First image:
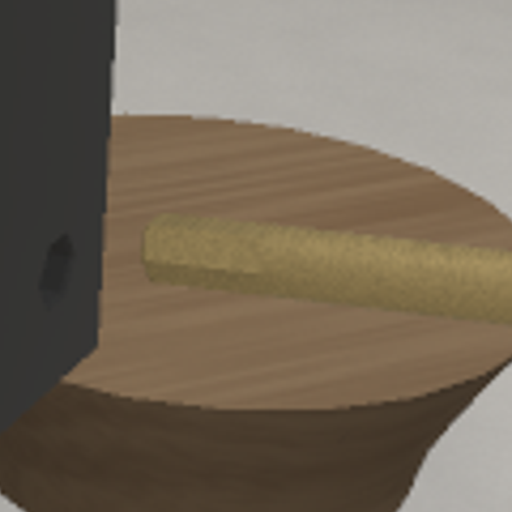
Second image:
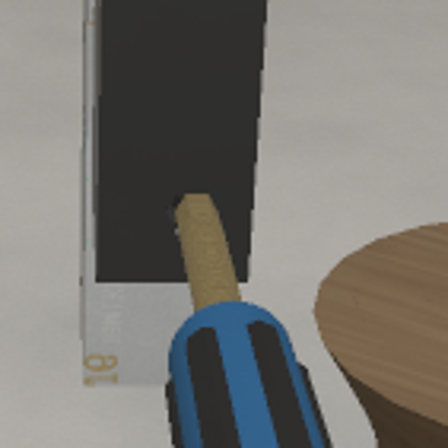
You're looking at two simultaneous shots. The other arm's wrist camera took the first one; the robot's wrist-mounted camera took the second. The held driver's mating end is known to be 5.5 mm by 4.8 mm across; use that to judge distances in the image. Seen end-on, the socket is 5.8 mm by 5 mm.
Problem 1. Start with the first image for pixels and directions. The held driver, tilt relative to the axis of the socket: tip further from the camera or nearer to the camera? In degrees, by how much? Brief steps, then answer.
If it were straight, the held driver would be seen about 70° from end-on
It's seen about 66° from end-on
Its rear end leans 70 - 66 = 4° nearer to the camera, so its tip points further from the camera
Answer: Further, 4 degrees
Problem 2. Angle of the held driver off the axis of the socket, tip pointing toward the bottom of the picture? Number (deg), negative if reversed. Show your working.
Tip at [152, 247]
20 mm back along its center line: [394, 275]
If it were straight, that would be at [392, 310]
The difference has a component of 34.6 px toward the top of the picture
At about 13.32 px/mm, that's 34.6 / 13.32 = 2.6 mm
Its rear end leans asin(2.6 / 20) = 7° that way, so its tip points toward the bottom of the picture
Answer: 7
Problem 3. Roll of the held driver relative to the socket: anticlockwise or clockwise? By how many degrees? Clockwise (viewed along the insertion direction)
0 degrees
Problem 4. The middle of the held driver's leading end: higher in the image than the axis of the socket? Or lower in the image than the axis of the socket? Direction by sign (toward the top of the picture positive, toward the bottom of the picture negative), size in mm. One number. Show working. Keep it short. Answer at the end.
Tip at [152, 247], socket at [57, 272]
Gap along the axis ≈ 7.8 mm
Pushed straight in, it lands at [61, 222]
Its miss has a component of 48.6 px toward the top of the picture
Scale that way ≈ 12.78 px/mm
Offset = 48.6 / 12.78 = 3.8 mm
Answer: 3.8
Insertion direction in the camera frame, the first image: [-0.94, -0.28, 0.20]
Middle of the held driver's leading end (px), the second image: [196, 210]
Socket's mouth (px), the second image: [187, 213]
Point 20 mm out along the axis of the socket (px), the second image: [197, 282]
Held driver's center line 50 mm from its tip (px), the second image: [227, 347]
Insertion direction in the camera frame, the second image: [0.00, -0.57, 0.82]
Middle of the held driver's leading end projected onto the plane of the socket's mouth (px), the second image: [192, 185]
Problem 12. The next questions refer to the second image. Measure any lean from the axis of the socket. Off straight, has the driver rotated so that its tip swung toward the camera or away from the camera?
Away from the camera
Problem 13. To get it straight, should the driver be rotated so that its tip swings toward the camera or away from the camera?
Toward the camera
